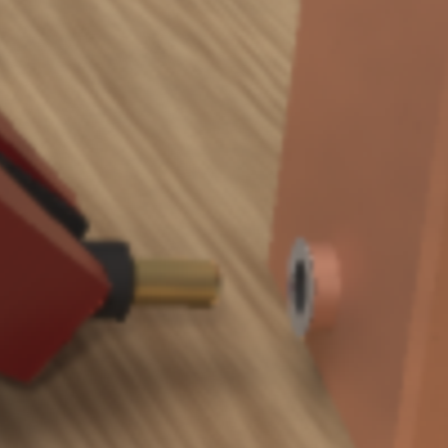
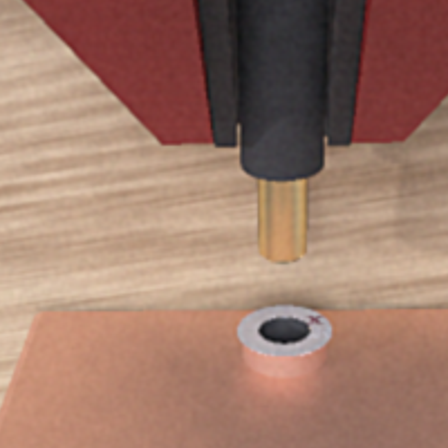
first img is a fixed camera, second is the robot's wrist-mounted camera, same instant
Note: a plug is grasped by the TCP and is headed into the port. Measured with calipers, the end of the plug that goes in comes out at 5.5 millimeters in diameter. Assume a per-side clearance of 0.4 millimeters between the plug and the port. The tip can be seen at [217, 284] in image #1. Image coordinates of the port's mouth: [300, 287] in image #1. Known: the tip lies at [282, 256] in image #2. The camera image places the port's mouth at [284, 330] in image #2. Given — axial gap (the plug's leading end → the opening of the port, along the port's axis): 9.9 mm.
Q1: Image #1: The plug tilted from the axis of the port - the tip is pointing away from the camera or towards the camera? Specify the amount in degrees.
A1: 0 deg
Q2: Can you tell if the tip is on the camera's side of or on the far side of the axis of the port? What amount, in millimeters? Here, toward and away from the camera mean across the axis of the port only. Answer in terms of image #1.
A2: 0.2 mm to the camera's side
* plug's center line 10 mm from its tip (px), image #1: [132, 281]
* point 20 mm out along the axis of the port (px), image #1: [131, 281]
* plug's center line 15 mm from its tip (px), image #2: [282, 128]
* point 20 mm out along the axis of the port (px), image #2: [284, 171]
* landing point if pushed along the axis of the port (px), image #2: [282, 331]
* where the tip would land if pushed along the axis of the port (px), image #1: [300, 287]
